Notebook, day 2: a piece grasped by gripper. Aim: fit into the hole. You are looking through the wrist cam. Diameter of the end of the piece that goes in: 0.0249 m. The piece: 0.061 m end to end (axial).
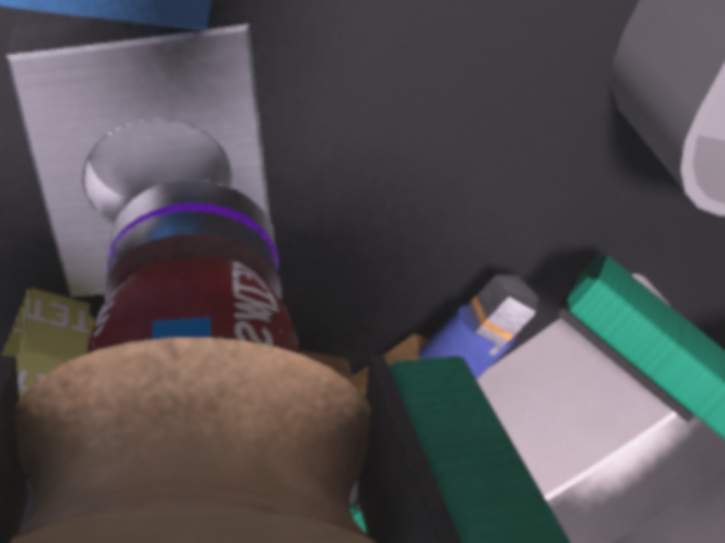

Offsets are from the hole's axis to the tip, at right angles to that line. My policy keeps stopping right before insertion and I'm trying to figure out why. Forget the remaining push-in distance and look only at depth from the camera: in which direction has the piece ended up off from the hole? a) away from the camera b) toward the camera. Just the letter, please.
b

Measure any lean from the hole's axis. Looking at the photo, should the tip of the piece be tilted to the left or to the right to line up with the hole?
To the left.

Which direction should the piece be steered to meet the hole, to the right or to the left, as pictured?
It should be steered to the left.

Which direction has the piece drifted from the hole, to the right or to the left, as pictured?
It has drifted to the right.
